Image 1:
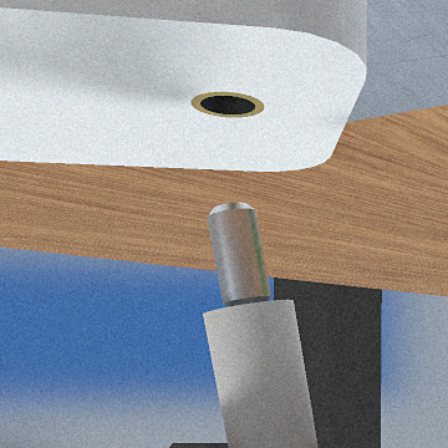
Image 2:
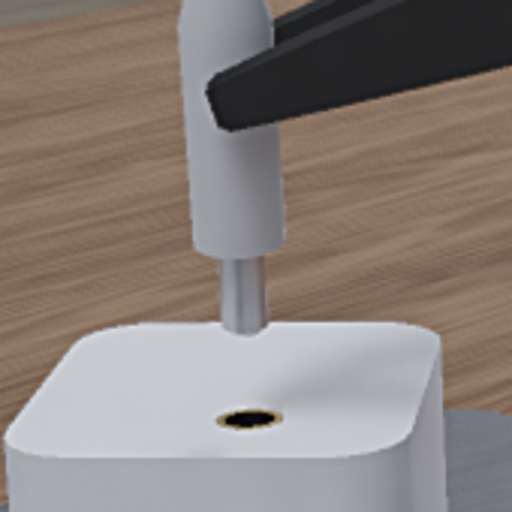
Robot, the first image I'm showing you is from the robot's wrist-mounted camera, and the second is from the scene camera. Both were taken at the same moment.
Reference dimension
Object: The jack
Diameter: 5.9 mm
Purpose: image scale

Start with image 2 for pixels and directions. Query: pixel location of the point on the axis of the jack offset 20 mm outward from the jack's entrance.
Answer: (240, 249)
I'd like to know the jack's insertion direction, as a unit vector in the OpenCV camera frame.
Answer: [0.04, 0.98, 0.19]
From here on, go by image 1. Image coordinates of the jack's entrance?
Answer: (228, 105)
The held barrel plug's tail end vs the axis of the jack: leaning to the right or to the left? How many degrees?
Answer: 9 degrees right
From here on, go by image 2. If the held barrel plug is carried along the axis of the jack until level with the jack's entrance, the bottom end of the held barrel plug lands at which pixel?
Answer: (250, 419)
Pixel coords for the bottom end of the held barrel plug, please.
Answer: (245, 330)
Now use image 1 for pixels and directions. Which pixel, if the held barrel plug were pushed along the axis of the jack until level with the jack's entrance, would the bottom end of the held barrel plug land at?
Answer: (227, 104)
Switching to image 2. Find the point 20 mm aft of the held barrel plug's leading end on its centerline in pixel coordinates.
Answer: (234, 165)
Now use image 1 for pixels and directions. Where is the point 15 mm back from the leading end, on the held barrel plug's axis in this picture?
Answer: (254, 342)
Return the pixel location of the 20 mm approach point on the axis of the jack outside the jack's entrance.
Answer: (233, 294)
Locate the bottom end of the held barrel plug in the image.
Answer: (230, 206)
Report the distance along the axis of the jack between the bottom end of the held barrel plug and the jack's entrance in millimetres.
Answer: 11 mm
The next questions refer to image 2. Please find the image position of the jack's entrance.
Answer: (249, 419)
